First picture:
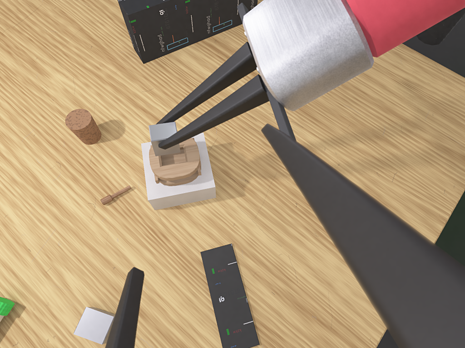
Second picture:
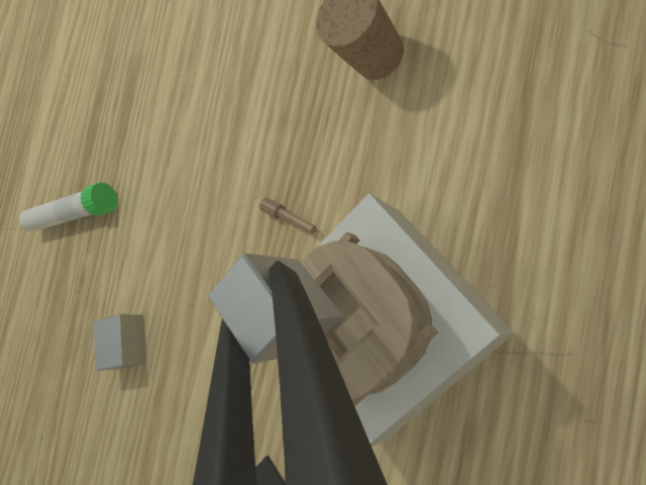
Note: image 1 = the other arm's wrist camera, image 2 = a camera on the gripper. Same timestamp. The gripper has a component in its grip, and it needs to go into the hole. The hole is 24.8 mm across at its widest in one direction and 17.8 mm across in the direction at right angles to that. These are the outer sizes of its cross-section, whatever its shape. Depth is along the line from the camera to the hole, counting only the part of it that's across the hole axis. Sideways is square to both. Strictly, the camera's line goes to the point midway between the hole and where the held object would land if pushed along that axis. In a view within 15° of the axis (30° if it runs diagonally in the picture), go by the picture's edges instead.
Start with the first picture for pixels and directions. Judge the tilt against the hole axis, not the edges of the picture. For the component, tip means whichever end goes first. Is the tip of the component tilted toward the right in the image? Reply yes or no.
no

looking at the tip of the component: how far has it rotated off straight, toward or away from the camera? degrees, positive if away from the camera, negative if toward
+2°

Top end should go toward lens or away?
away

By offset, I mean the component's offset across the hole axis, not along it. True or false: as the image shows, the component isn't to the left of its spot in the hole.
False
